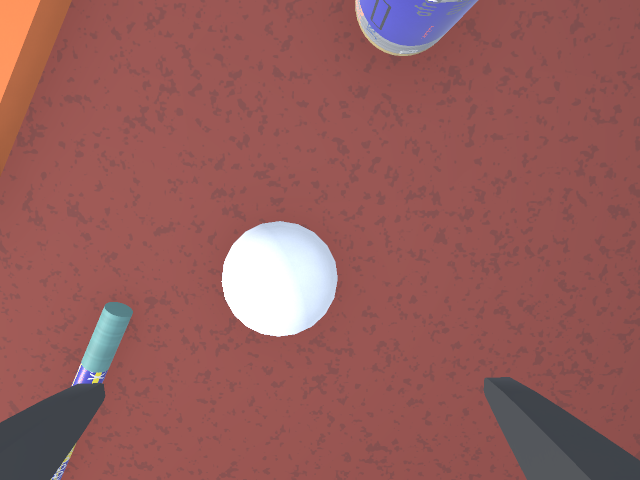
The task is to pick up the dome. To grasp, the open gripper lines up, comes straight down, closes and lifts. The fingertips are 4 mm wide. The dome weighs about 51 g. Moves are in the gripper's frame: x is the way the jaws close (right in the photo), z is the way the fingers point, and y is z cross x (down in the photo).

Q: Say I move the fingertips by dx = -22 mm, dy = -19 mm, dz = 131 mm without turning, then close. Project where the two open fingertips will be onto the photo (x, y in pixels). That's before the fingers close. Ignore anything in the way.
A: (183, 230) and (359, 226)

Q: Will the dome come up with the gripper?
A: No.
